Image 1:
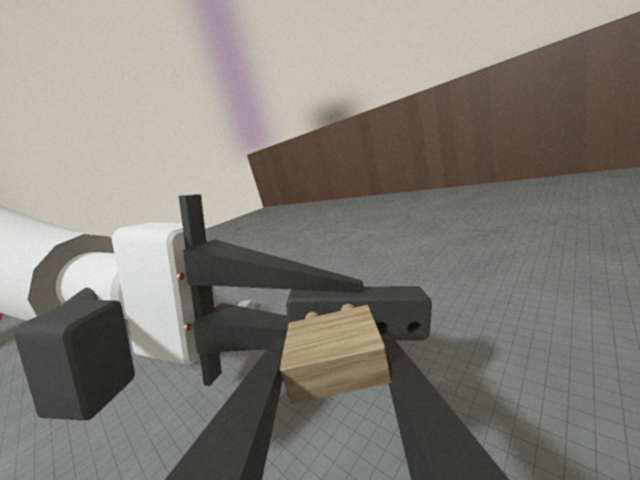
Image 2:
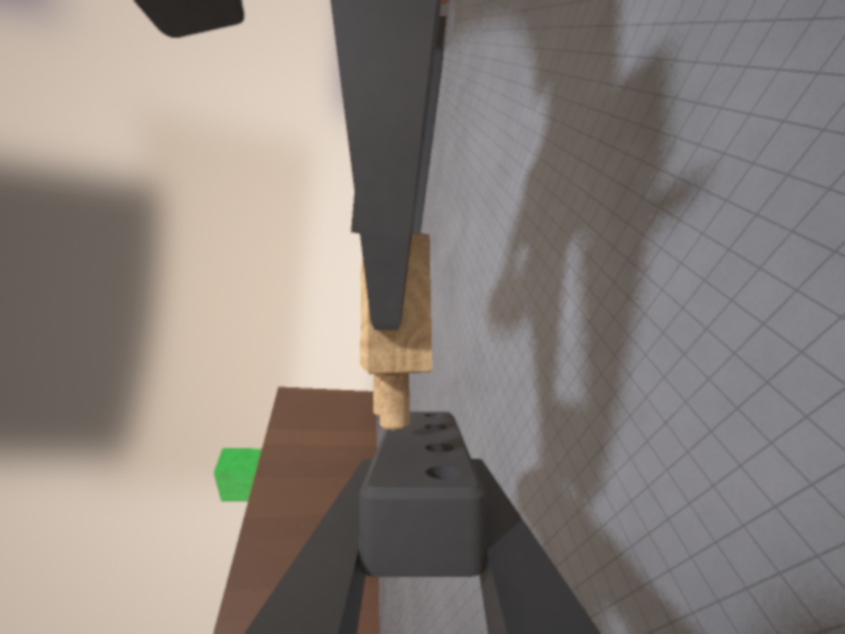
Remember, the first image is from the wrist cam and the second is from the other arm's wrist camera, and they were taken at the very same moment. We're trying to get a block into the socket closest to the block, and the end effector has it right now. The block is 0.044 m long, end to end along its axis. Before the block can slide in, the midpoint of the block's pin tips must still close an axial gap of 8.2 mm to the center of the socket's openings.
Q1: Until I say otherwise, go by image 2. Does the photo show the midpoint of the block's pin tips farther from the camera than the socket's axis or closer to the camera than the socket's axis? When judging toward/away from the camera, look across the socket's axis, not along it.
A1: Farther
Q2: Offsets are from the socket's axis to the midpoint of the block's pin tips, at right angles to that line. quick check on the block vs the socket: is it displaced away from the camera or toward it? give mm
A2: away from the camera, 5.1 mm
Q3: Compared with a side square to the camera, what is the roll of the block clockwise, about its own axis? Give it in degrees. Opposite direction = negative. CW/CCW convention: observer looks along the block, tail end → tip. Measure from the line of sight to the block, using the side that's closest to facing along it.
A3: -7
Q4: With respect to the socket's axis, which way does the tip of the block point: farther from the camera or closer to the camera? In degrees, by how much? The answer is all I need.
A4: Closer, 2°
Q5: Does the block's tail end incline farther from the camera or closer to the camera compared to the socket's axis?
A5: Farther
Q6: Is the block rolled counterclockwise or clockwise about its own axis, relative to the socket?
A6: Counterclockwise
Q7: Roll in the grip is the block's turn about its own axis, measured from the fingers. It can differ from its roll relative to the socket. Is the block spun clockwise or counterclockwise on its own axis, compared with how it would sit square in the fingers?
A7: Counterclockwise
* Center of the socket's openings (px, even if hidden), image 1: (321, 329)
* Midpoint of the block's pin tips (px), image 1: (330, 314)
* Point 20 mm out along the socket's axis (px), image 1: (320, 352)
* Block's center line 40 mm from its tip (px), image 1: (335, 368)
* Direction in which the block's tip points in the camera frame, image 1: [-0.01, -0.20, 0.98]
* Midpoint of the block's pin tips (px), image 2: (390, 419)
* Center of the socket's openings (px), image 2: (441, 458)
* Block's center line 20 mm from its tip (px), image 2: (389, 342)
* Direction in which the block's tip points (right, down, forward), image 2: [0.01, 1.00, -0.09]
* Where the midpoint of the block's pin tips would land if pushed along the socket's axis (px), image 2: (390, 452)
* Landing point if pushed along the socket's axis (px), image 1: (330, 306)
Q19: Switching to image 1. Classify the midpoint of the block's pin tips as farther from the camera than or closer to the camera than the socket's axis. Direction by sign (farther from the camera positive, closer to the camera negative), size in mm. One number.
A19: -13.0
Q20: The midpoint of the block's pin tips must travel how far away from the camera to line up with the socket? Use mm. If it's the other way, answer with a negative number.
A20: 13.0
